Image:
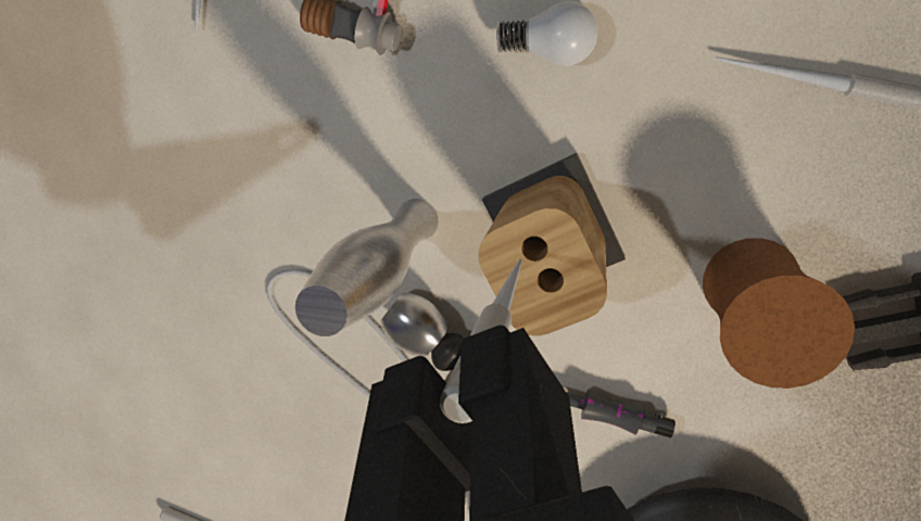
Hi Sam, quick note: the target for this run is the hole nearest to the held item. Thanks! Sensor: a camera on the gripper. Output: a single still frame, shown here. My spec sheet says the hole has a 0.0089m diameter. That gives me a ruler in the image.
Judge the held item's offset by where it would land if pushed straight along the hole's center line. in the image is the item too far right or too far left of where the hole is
too far left
